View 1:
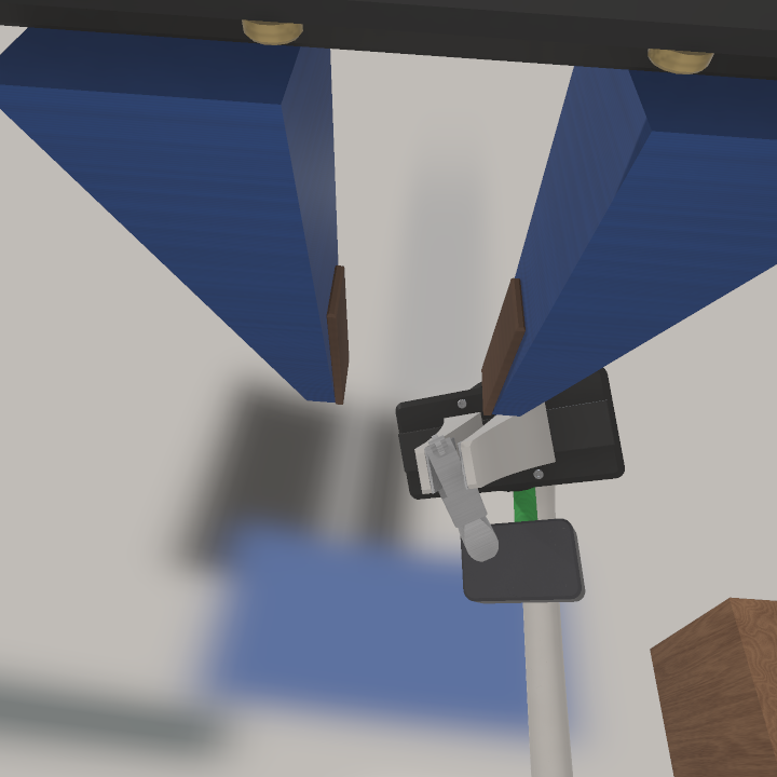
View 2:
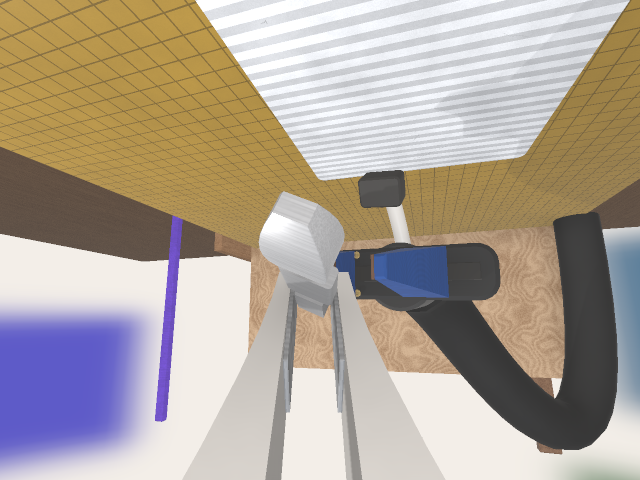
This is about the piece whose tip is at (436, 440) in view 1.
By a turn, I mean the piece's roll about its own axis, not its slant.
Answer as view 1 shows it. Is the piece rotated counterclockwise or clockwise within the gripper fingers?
Counterclockwise
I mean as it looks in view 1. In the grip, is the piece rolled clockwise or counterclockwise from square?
Counterclockwise
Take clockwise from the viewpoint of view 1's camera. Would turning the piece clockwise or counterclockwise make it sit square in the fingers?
Clockwise
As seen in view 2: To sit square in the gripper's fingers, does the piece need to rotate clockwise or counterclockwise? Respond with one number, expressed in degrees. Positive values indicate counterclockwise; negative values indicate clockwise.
24
